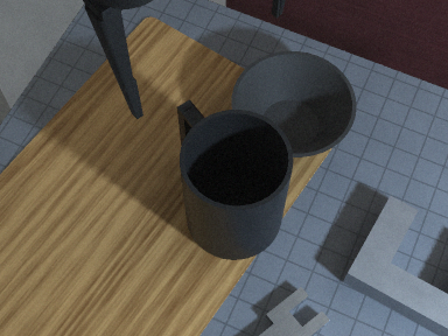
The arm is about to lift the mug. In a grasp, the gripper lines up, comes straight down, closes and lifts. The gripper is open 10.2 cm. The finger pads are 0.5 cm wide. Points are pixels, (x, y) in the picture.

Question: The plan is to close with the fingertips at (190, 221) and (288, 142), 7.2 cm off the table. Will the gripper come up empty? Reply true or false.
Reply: false
